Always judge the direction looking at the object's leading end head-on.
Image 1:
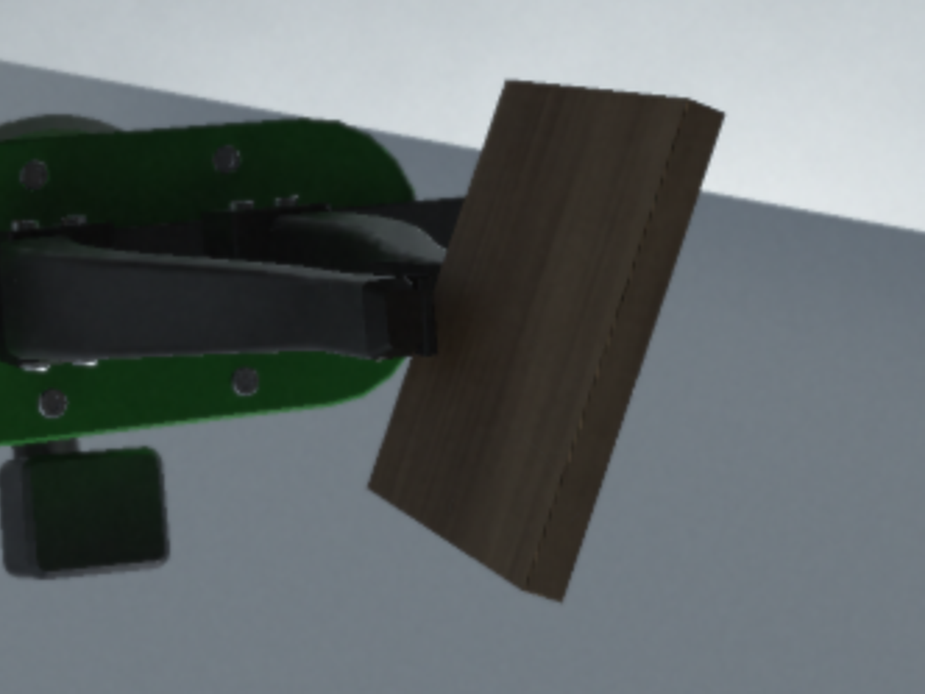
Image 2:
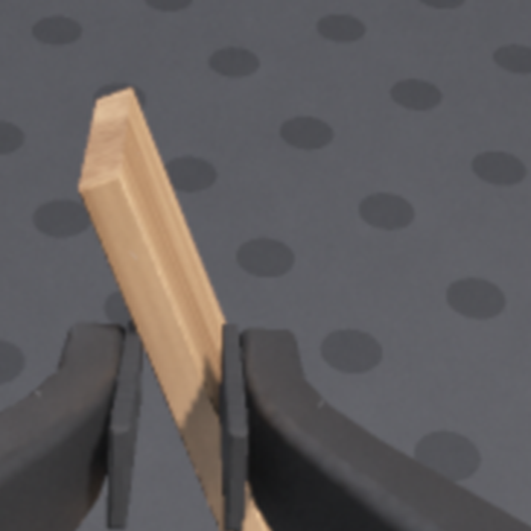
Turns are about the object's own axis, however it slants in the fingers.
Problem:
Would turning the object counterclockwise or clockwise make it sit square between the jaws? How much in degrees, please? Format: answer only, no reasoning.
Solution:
counterclockwise, 23°

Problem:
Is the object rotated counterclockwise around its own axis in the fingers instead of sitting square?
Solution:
no
